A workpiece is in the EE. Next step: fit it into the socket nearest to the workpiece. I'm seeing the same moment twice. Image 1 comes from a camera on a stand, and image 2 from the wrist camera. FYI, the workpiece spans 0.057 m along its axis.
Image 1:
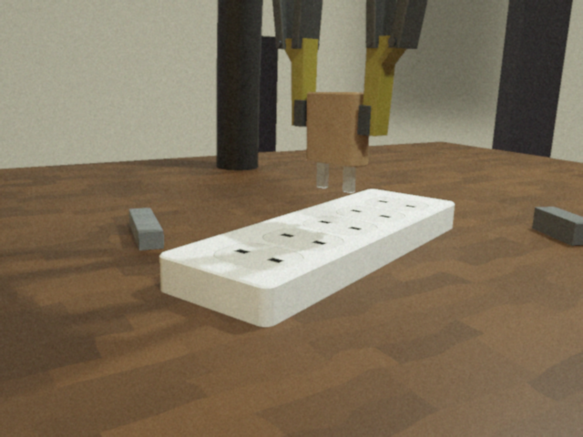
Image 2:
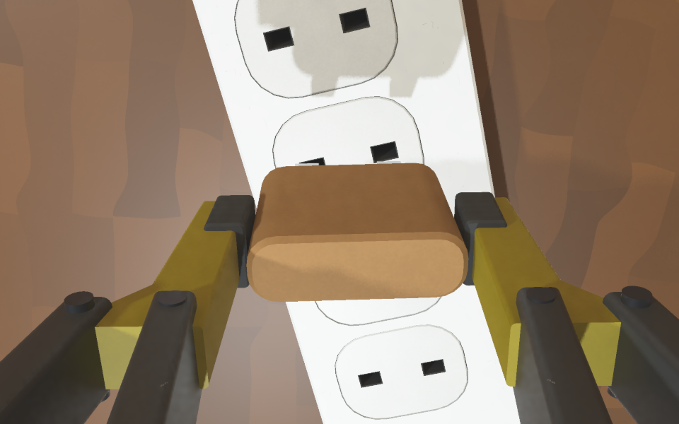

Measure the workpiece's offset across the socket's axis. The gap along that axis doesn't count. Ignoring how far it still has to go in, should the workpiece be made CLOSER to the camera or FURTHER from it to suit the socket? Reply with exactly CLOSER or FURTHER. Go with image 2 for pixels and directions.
FURTHER

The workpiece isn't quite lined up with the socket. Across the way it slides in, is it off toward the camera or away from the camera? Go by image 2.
toward

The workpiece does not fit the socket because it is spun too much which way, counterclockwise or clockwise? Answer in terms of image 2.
clockwise

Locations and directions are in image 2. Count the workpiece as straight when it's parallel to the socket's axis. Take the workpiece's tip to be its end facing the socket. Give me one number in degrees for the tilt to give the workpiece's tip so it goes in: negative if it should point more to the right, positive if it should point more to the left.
-2°
